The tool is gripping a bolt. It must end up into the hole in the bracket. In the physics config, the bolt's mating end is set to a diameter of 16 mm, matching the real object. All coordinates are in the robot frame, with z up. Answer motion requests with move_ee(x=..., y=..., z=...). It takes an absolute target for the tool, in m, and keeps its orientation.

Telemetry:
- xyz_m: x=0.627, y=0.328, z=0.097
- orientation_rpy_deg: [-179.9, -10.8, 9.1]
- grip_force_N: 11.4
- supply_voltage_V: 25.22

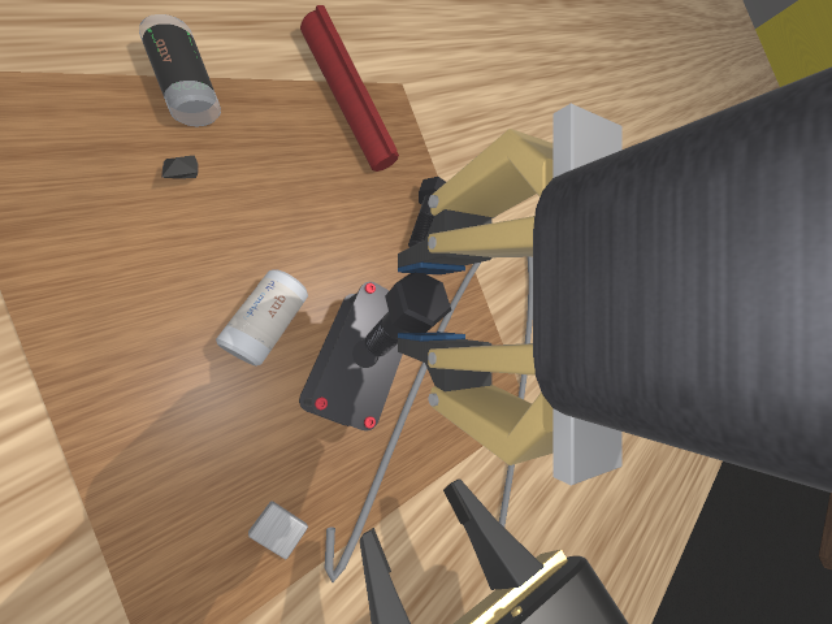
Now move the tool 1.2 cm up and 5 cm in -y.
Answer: move_ee(x=0.627, y=0.278, z=0.109)
